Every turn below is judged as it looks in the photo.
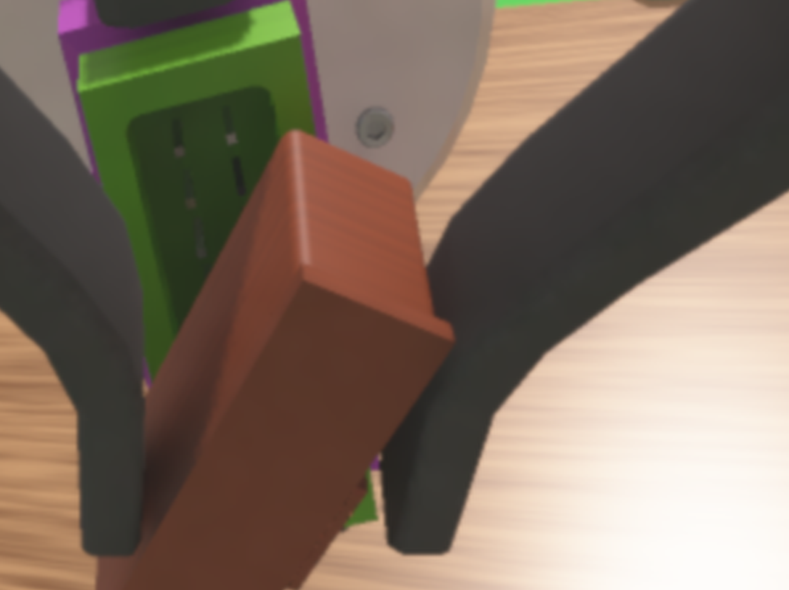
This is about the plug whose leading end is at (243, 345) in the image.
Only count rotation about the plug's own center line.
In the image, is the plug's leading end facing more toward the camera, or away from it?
away
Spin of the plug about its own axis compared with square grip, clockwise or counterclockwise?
clockwise
